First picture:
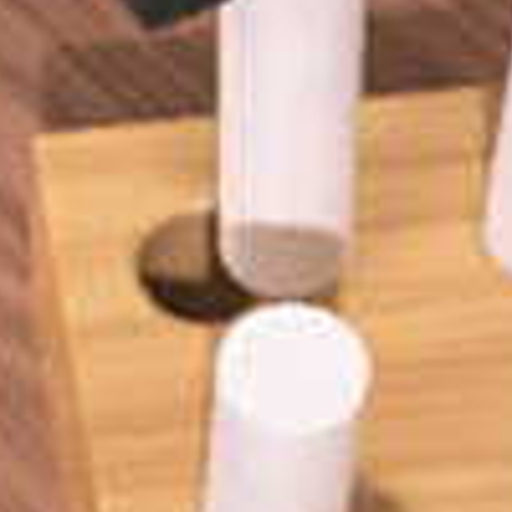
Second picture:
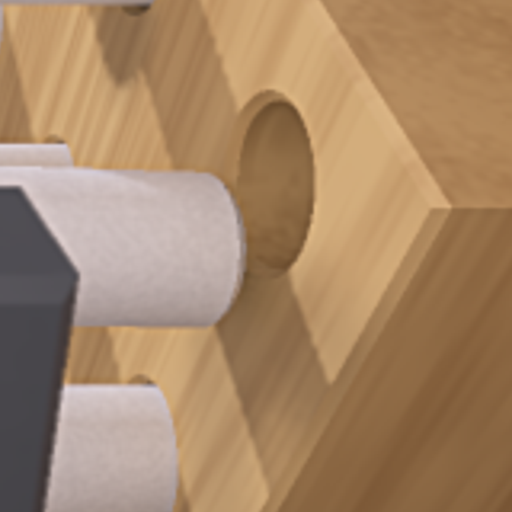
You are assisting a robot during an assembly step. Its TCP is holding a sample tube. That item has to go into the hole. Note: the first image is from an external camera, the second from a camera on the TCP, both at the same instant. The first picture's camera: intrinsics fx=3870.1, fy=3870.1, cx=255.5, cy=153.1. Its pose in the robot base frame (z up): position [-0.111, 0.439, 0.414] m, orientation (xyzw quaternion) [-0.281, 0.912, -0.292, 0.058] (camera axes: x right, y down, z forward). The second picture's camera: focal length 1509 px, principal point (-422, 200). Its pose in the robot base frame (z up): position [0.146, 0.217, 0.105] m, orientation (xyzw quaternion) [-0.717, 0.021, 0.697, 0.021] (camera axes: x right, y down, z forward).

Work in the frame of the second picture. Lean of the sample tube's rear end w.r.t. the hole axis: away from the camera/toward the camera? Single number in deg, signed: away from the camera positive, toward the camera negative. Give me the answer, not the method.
-2
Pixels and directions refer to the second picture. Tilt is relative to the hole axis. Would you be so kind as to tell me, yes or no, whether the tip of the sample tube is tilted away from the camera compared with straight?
Yes
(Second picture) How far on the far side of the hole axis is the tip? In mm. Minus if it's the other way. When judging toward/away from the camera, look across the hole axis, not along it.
6.9
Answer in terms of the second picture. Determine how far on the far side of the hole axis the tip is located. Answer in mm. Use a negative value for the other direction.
6.9
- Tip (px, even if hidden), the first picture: (286, 247)
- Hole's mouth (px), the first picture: (205, 262)
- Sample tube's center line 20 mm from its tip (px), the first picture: (288, 149)
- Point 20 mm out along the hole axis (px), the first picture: (213, 165)
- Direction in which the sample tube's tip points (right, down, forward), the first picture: [-0.01, 0.57, 0.82]
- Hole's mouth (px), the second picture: (266, 184)
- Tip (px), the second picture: (209, 250)
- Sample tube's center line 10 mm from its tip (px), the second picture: (109, 247)
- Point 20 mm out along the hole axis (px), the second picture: (52, 184)
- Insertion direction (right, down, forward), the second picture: [1.00, 0.00, 0.03]
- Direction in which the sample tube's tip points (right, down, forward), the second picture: [1.00, 0.03, 0.07]
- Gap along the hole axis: 2.2 mm
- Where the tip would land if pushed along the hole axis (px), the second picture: (232, 250)
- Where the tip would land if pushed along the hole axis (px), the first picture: (284, 257)
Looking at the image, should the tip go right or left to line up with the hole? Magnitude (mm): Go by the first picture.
9.1 mm left
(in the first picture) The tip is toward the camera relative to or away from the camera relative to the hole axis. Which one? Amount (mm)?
1.8 mm away
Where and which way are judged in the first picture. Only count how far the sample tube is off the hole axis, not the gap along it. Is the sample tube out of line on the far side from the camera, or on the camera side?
On the far side from the camera, 1.8 mm.
